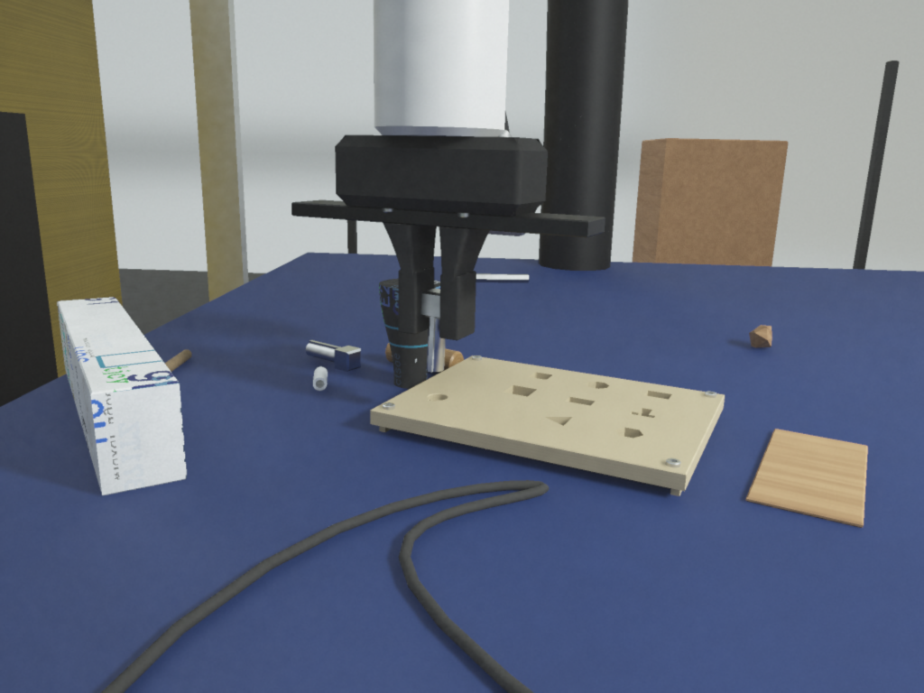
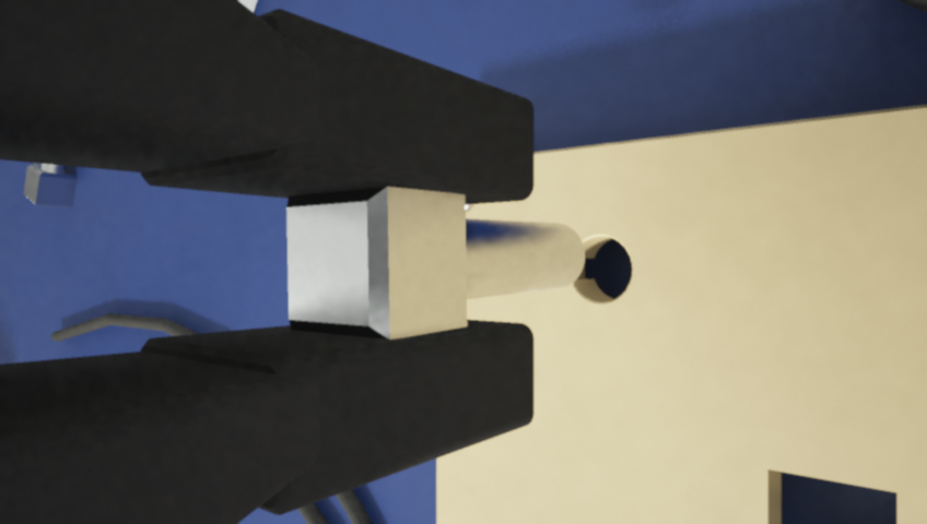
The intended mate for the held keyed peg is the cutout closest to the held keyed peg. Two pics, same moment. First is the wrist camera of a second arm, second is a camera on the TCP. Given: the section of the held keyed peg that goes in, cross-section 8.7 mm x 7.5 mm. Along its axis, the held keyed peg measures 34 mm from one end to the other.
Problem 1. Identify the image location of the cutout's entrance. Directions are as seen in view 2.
(600, 269)
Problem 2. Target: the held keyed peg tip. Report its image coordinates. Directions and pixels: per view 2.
(554, 255)
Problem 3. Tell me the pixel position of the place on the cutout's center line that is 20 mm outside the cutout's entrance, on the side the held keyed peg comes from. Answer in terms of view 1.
(438, 352)
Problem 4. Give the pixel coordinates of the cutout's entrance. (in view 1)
(437, 396)
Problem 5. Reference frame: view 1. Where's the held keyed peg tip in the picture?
(435, 369)
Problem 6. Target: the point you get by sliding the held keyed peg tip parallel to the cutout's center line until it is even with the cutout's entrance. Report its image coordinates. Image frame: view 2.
(602, 256)
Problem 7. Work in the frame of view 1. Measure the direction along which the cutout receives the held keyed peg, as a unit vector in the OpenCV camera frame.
[-0.02, 0.97, 0.26]
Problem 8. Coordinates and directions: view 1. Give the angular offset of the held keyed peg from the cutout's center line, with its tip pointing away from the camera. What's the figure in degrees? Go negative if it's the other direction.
-0.6
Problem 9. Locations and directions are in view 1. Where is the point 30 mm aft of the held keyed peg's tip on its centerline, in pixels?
(438, 300)
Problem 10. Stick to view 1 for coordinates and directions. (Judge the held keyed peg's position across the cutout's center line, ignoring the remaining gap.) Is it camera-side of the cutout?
No.
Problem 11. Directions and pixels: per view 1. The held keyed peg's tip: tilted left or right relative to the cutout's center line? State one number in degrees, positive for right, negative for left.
-1.9
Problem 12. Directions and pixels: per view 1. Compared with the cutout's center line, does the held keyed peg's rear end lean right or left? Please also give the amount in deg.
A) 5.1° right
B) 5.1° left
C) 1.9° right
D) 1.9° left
C
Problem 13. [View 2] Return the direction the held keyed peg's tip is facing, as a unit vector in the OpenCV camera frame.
[0.60, -0.02, 0.80]
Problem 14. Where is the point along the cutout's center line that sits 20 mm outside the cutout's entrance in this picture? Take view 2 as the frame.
(513, 270)
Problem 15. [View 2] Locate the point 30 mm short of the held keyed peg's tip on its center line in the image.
(367, 262)
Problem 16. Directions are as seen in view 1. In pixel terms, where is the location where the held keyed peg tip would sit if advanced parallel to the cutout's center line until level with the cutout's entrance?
(434, 396)
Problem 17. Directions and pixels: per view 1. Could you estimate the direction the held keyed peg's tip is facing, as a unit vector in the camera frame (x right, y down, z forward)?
[-0.06, 0.97, 0.25]
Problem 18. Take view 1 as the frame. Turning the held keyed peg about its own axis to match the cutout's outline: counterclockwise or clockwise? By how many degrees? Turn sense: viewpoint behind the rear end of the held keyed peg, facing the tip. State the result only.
0.0°
